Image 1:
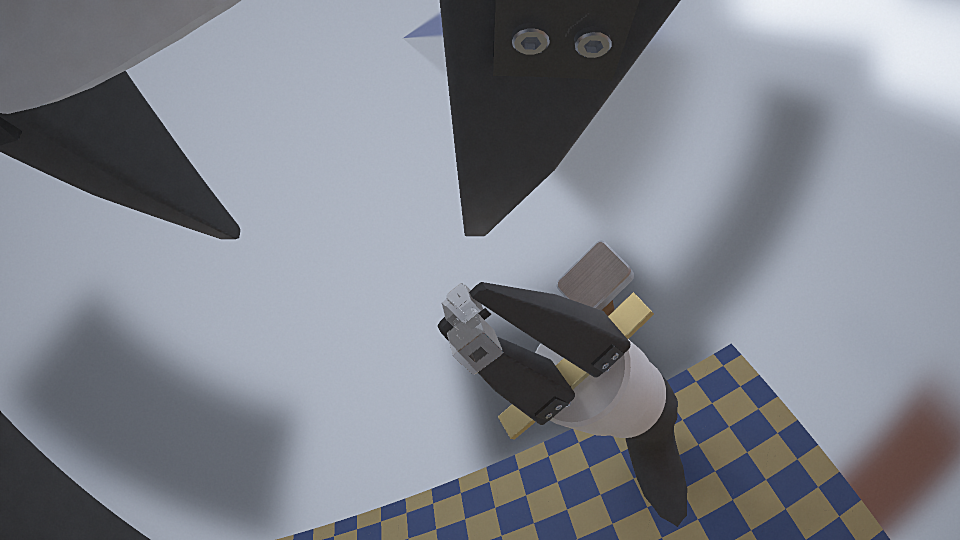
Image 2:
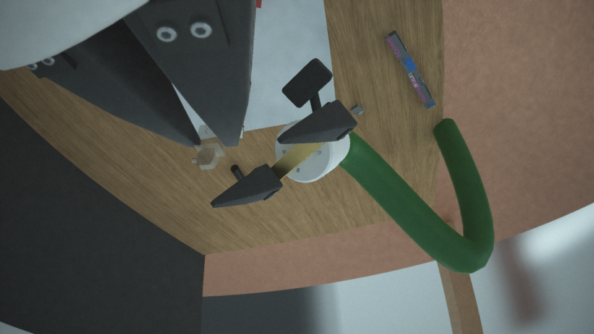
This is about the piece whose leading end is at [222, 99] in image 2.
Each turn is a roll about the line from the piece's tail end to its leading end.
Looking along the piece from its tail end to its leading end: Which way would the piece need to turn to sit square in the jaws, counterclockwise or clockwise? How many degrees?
clockwise, 8°

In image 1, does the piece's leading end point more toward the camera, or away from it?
toward

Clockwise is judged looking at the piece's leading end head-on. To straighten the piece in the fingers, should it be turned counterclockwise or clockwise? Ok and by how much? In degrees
counterclockwise, 8°
